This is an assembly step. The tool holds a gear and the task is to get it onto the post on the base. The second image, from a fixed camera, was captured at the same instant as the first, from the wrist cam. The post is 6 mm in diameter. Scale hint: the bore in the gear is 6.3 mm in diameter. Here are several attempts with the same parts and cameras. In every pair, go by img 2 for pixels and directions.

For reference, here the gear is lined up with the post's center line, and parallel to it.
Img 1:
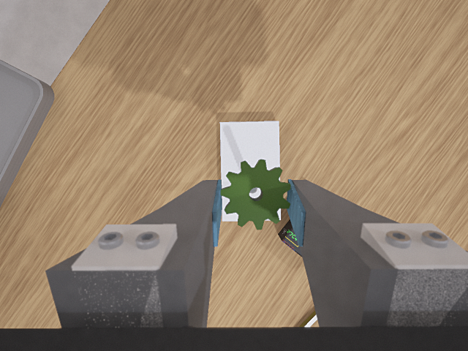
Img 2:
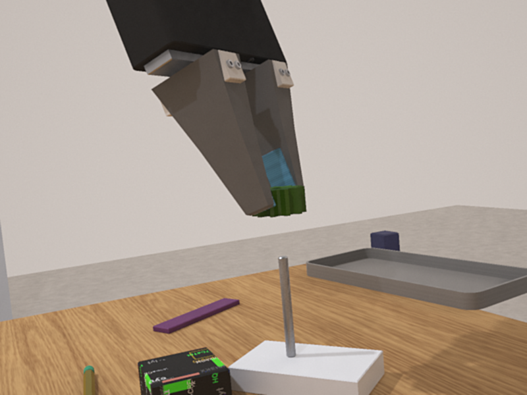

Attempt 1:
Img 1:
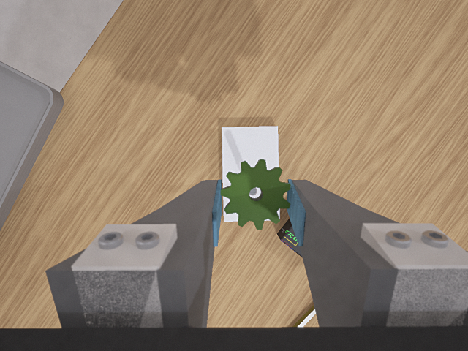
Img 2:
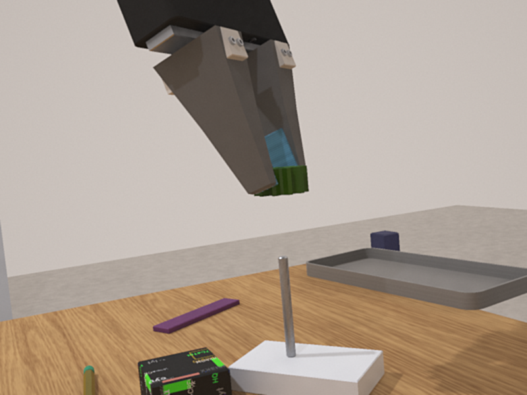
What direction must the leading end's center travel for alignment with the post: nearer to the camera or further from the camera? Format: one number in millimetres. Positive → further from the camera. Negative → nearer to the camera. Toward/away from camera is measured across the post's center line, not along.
1
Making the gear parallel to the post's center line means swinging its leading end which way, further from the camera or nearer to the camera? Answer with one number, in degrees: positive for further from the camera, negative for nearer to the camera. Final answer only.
0

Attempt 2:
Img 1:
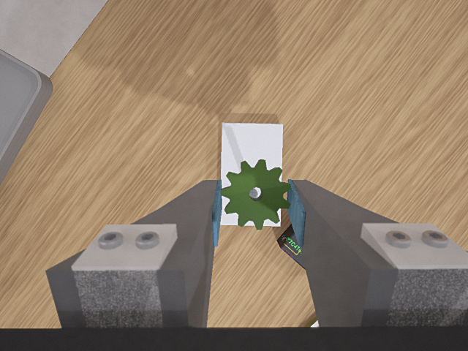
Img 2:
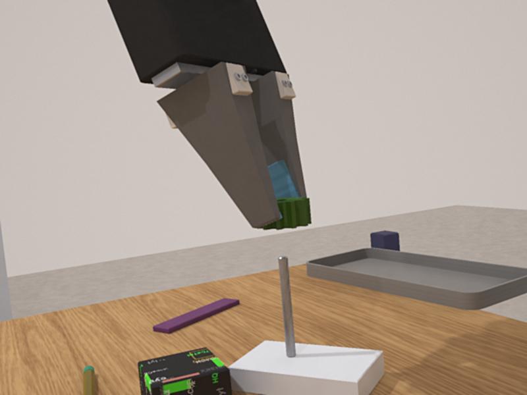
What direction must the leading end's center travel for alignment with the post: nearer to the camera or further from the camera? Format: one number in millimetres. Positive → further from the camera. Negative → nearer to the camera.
1
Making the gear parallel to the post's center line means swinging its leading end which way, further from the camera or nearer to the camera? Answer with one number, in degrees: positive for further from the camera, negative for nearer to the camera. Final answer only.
0

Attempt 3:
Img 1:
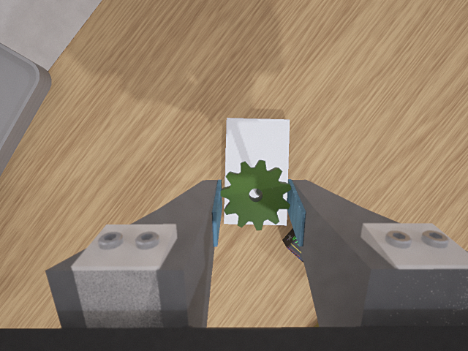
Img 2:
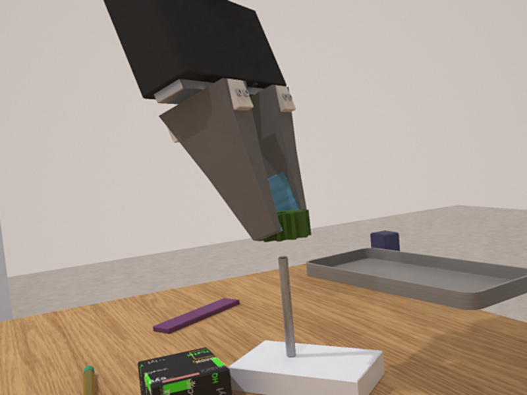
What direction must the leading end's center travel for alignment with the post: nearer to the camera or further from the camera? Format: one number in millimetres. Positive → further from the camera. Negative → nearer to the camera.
-3
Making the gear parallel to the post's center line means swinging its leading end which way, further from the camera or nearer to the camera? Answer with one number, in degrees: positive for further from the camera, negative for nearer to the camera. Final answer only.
2
